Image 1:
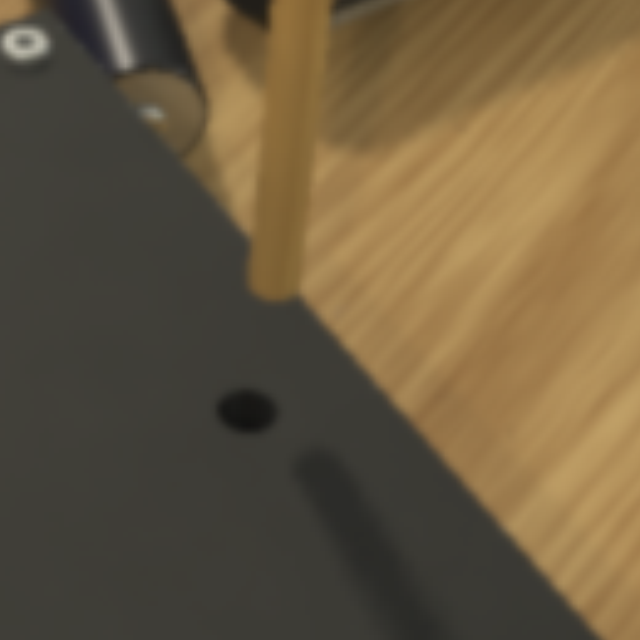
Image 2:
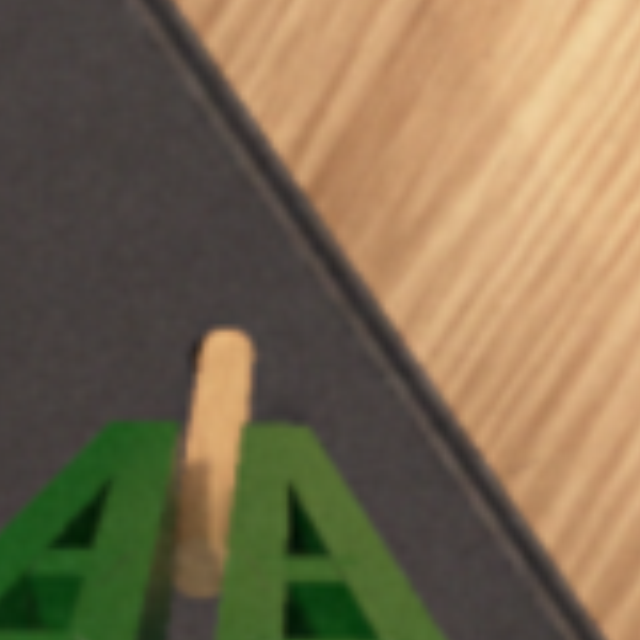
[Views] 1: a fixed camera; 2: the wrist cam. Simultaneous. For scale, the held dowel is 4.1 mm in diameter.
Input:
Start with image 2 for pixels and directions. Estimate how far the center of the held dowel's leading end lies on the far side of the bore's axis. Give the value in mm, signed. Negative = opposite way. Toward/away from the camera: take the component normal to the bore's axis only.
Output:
-4
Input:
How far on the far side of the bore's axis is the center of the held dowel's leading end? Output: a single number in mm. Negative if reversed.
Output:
-4
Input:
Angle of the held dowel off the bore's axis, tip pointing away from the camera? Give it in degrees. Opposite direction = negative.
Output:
0
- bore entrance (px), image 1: [247, 411]
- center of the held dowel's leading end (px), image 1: [274, 282]
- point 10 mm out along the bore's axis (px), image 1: [255, 321]
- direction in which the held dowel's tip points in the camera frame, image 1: [0.03, 0.71, 0.70]
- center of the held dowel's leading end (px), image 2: [227, 353]
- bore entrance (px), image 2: [217, 360]
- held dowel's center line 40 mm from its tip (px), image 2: [204, 537]
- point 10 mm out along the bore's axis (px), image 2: [212, 397]
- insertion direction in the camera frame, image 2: [-0.04, -0.32, 0.95]
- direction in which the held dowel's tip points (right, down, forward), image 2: [-0.04, -0.32, 0.95]
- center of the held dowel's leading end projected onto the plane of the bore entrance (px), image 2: [231, 316]
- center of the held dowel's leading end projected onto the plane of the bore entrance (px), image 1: [265, 377]
